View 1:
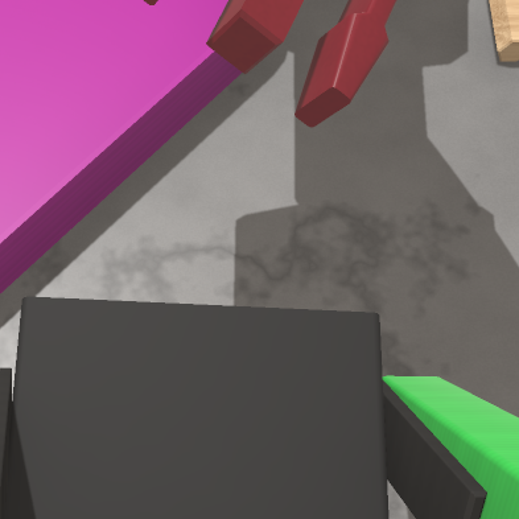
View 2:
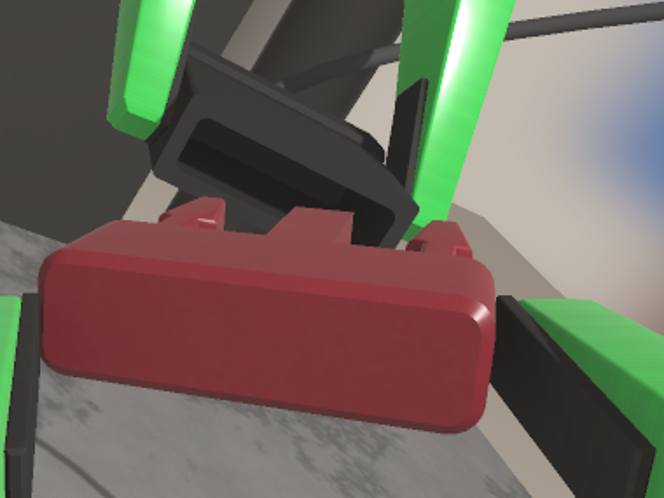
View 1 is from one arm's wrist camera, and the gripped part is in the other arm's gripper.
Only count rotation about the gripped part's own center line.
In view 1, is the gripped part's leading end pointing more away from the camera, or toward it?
Toward
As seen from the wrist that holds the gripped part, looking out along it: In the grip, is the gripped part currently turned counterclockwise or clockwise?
Clockwise
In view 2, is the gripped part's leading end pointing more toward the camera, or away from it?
Away
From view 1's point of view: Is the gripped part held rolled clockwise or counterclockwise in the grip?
Counterclockwise
